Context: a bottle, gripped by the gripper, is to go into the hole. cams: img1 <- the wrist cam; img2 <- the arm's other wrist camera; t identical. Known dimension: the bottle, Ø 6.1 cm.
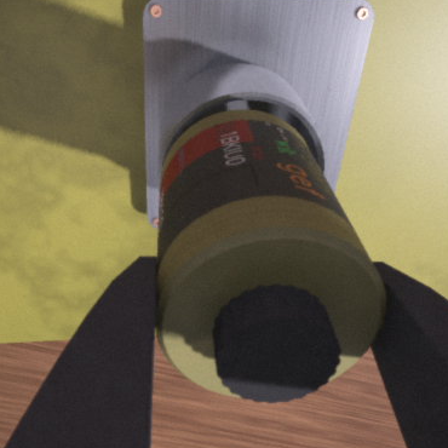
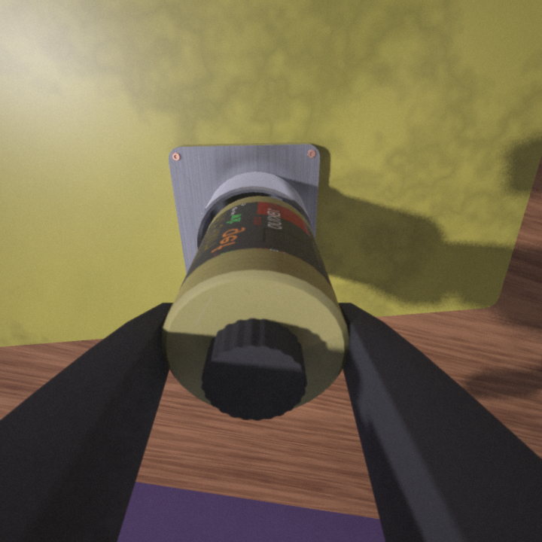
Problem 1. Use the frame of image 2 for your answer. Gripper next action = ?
Shift the bottle 3 mm left and 1 mm away from the camera. Then guide it straight in.
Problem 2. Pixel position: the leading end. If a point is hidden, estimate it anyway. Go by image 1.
(236, 183)
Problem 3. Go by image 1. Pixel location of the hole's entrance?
(242, 177)
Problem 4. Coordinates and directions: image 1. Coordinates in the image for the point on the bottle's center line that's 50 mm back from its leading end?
(252, 254)
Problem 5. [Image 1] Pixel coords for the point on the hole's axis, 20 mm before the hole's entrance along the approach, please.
(248, 201)
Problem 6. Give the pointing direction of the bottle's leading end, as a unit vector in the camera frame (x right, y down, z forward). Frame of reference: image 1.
[0.00, -0.59, 0.81]
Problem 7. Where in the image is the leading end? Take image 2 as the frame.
(259, 249)
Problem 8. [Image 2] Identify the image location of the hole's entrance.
(254, 246)
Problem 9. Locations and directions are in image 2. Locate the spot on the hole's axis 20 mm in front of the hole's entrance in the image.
(253, 262)
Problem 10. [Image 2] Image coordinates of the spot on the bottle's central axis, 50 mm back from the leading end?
(257, 297)
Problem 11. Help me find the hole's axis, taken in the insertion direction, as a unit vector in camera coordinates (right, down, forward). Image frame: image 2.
[0.00, -0.47, 0.88]
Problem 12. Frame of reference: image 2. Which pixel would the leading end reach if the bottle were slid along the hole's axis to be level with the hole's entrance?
(259, 246)
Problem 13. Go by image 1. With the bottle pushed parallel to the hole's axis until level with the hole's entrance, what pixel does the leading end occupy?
(235, 178)
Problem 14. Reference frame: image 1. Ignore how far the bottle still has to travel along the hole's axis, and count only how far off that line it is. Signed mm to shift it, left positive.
-3 mm
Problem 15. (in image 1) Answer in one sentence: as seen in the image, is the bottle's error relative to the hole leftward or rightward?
Its error is leftward.
